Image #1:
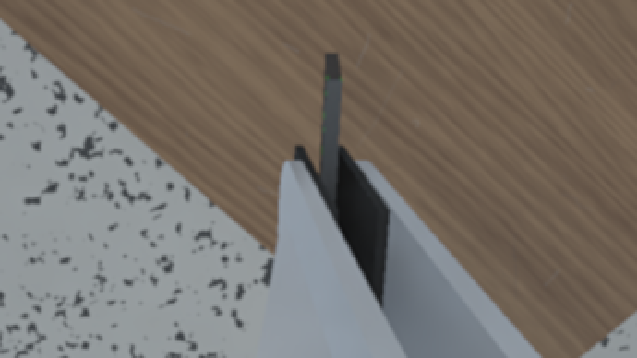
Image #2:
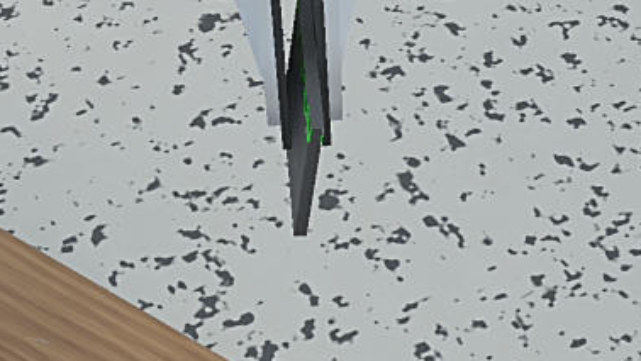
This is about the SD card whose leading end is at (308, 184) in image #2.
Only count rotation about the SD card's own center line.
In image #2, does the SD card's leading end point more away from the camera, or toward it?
Toward
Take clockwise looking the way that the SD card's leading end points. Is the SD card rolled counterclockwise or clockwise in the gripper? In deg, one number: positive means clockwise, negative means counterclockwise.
-9
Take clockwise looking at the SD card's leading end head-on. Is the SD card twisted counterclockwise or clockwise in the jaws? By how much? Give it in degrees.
Clockwise, 9°
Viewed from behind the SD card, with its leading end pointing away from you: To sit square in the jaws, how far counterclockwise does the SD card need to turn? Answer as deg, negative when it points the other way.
-9
